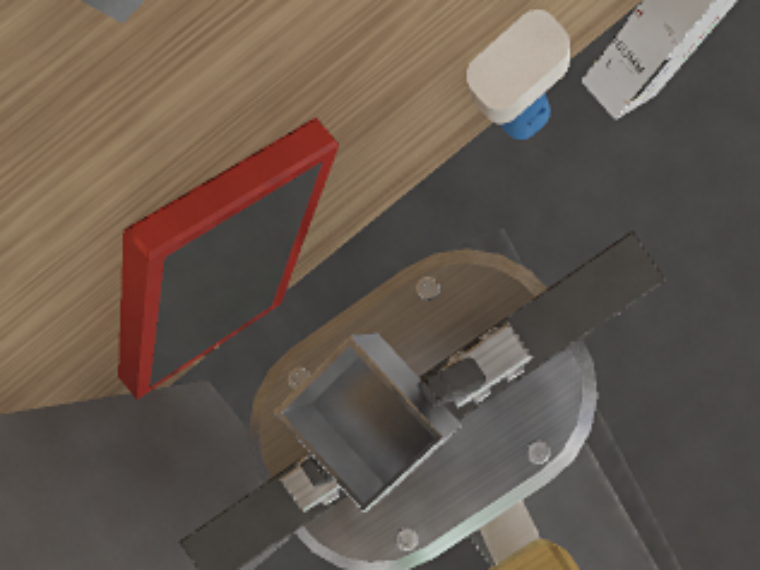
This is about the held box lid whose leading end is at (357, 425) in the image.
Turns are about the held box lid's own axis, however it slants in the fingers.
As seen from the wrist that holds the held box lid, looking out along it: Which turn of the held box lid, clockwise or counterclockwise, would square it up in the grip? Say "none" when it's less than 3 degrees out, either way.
counterclockwise

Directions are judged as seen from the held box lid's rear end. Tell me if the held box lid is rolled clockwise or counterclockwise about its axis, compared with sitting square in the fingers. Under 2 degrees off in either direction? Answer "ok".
clockwise

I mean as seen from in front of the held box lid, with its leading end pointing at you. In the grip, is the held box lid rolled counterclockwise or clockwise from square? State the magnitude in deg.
counterclockwise, 9 degrees

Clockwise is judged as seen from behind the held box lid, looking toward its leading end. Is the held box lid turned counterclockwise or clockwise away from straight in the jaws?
clockwise

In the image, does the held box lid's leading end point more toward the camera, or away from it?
toward
